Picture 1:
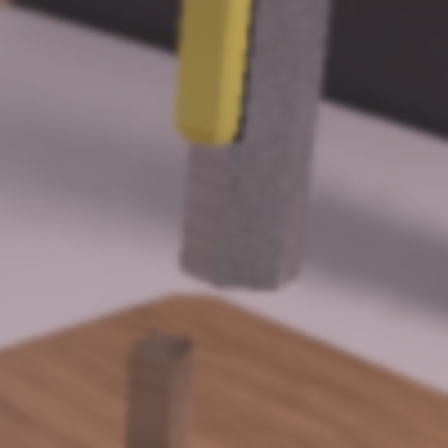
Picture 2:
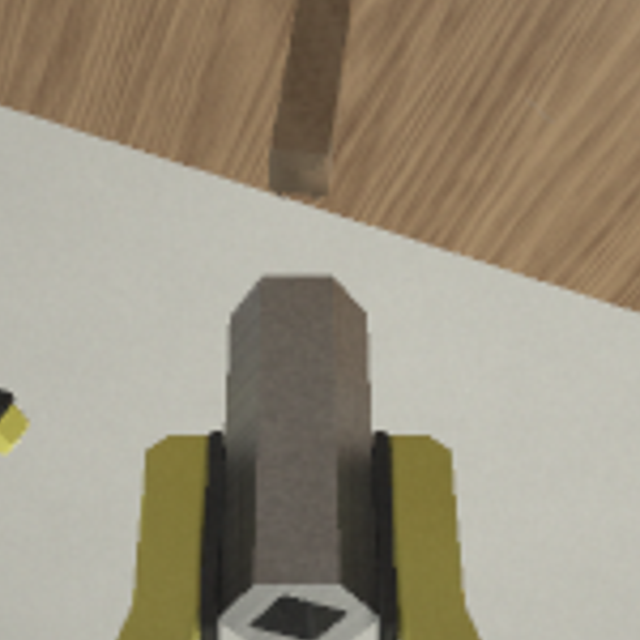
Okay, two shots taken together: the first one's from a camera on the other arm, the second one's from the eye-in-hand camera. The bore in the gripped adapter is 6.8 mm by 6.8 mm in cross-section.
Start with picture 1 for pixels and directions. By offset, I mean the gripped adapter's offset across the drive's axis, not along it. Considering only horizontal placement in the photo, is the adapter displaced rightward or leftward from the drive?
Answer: It's displaced rightward.

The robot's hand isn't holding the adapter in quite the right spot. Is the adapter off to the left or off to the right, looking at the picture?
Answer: It's off to the right.

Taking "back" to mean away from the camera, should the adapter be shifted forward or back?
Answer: back

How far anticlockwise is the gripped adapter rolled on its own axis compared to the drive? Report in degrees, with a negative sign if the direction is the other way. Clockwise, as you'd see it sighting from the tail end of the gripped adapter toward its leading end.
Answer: -29

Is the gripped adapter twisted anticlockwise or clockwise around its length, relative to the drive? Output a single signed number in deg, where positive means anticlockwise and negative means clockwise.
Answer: -29

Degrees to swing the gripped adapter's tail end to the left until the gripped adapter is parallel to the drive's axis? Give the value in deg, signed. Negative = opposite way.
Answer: 2

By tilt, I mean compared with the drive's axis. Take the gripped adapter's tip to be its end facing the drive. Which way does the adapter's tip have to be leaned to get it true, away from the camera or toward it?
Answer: Away
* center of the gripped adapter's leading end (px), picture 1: (239, 275)
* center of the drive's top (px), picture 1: (161, 339)
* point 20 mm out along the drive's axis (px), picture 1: (167, 184)
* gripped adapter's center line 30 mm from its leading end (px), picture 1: (264, 24)
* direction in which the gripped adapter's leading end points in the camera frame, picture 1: [-0.10, 0.95, 0.28]
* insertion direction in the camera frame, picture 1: [-0.06, 0.92, 0.38]
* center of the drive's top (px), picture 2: (297, 182)
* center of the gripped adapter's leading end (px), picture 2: (298, 312)
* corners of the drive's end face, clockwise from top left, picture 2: (272, 162), (322, 166), (321, 201), (273, 197)
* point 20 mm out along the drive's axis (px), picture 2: (273, 329)
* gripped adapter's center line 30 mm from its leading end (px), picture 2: (298, 566)
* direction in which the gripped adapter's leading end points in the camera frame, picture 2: [0.00, -0.74, 0.67]
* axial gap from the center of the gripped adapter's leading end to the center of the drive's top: 10.0 mm
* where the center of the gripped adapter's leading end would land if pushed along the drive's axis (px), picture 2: (308, 243)
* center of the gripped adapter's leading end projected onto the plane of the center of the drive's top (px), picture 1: (235, 352)

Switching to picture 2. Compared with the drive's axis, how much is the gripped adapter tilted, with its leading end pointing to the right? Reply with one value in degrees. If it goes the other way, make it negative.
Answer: -6

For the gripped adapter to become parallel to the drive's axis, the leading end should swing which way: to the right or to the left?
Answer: right

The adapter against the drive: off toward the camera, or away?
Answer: away

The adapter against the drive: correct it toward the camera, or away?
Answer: toward the camera
